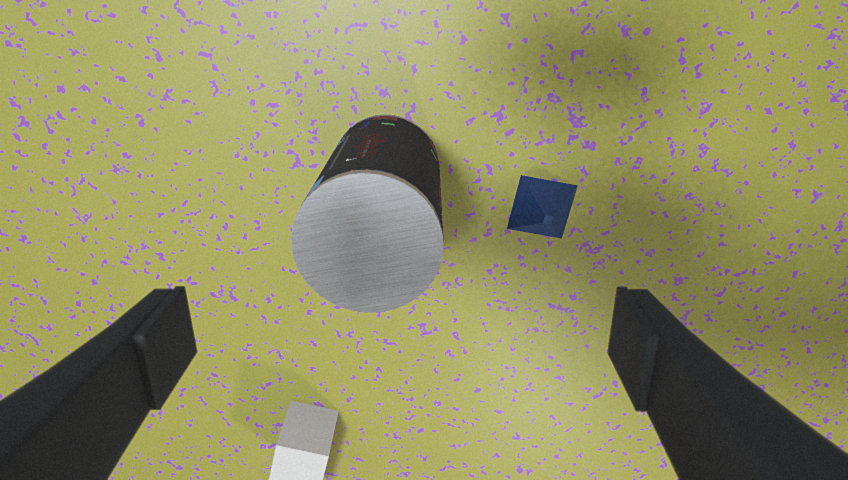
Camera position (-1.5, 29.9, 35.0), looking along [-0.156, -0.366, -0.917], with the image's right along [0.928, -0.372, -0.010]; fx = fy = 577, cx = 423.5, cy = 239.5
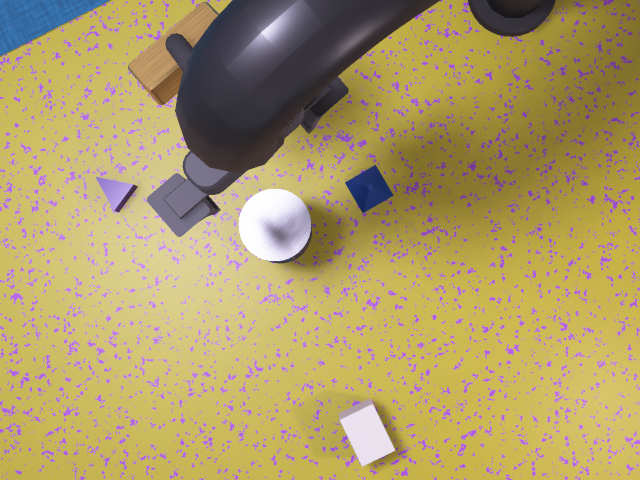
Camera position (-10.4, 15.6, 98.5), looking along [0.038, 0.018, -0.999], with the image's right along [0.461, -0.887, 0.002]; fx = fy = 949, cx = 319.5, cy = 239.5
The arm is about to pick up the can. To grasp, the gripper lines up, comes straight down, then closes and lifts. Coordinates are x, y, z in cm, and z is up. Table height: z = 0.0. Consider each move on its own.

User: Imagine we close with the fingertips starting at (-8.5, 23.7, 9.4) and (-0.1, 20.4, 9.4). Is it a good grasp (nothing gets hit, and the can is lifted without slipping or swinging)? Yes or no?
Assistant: No

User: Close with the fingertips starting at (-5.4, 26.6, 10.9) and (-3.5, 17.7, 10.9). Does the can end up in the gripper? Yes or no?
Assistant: No

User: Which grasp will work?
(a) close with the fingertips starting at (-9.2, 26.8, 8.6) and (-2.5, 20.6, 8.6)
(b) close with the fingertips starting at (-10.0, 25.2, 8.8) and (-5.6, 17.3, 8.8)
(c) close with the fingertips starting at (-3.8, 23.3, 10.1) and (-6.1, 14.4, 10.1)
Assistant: (b)

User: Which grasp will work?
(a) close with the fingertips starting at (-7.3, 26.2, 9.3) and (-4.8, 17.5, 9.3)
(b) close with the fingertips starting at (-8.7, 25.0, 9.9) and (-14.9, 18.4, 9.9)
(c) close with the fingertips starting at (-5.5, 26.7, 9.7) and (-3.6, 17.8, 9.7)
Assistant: (a)

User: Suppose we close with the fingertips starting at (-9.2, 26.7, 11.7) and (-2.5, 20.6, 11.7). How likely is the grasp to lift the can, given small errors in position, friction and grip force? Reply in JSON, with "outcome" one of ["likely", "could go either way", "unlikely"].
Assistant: {"outcome": "could go either way"}
